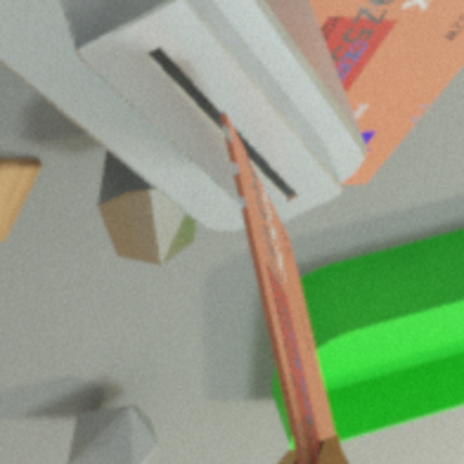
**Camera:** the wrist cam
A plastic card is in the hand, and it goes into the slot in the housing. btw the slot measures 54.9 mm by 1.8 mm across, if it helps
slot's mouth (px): (232,135)
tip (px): (259,183)
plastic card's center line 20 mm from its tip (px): (285,298)
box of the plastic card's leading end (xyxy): [221, 114, 288, 236]
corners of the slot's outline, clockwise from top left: (149,57), (161,51), (295,194), (286,199)
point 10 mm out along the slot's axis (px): (251,189)
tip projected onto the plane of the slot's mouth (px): (250,159)

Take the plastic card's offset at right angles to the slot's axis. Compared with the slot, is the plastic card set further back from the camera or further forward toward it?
Further back

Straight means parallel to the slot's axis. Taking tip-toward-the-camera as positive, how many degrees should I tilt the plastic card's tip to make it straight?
-4 degrees

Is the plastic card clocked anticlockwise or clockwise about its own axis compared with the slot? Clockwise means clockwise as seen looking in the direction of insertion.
clockwise

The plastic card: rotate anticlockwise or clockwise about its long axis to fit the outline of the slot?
anticlockwise

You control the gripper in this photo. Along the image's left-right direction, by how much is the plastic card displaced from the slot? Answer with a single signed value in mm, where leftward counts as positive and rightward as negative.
-1.4 mm

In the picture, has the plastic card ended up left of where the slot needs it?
No
